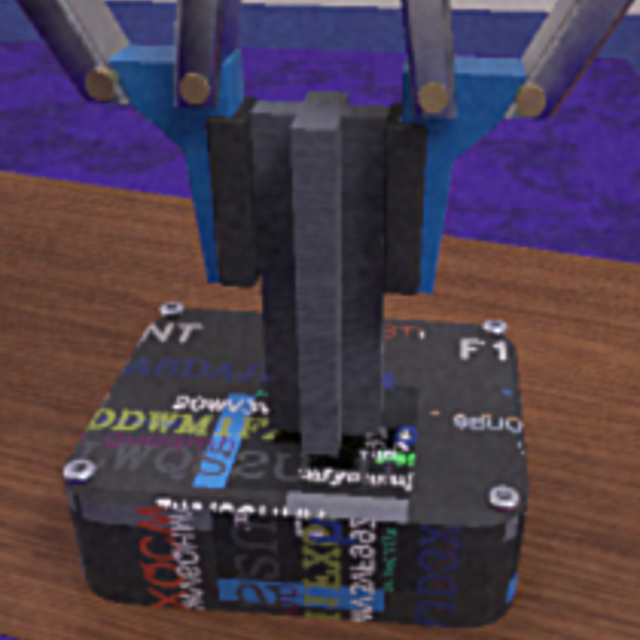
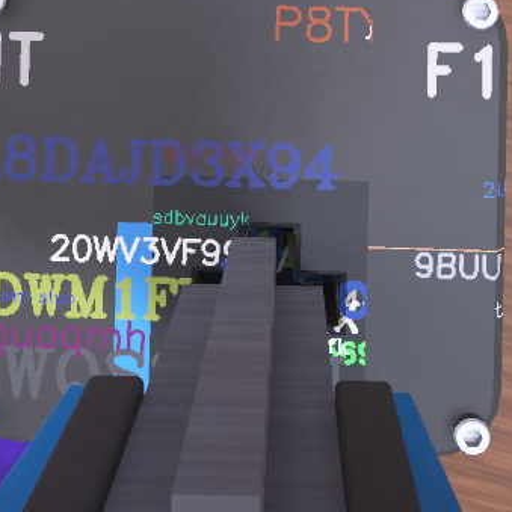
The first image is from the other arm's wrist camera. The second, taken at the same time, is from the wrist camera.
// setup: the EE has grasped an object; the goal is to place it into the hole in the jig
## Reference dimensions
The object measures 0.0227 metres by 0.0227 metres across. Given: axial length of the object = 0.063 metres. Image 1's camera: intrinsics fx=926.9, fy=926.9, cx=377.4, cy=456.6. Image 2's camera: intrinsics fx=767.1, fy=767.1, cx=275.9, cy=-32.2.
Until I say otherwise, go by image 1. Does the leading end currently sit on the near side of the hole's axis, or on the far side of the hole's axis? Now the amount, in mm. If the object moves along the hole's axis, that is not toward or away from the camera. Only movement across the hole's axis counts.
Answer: far side, 0.2 mm

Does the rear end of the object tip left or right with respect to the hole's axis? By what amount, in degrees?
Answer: 0°

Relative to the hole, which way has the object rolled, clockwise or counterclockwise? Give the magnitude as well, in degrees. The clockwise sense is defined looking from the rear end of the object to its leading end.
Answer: counterclockwise, 1°
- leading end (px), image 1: (326, 422)
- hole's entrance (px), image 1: (337, 432)
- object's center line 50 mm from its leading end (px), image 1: (322, 186)
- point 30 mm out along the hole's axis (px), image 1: (336, 301)
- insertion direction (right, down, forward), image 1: [-0.02, 0.81, 0.58]
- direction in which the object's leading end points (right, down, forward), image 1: [-0.02, 0.81, 0.58]
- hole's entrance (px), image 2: (268, 300)
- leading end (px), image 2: (252, 307)
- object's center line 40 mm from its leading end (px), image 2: (234, 459)
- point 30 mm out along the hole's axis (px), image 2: (260, 398)
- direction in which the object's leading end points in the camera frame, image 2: [0.02, 0.02, 1.00]
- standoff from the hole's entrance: 2.3 mm
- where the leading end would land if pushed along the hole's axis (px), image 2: (253, 301)
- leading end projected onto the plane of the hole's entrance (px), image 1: (326, 431)

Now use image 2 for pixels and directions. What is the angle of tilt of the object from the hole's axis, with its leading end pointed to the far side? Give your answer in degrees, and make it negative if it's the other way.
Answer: 0
